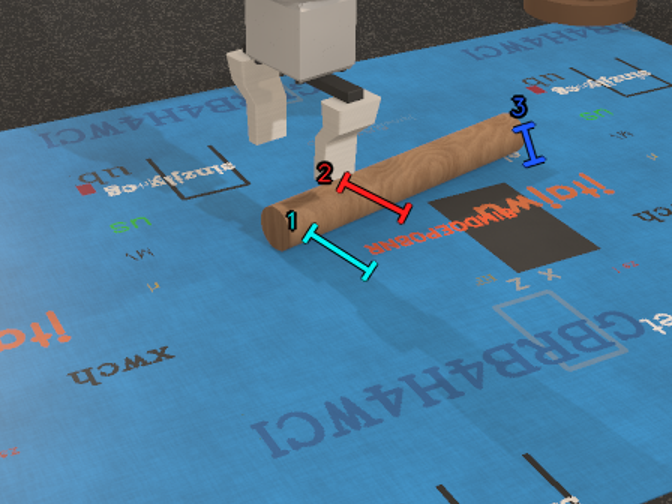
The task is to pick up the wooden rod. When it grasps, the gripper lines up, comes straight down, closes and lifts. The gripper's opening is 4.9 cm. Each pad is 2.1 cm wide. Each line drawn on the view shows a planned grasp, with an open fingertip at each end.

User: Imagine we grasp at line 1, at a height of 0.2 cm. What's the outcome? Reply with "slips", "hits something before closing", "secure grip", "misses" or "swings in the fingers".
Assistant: hits something before closing
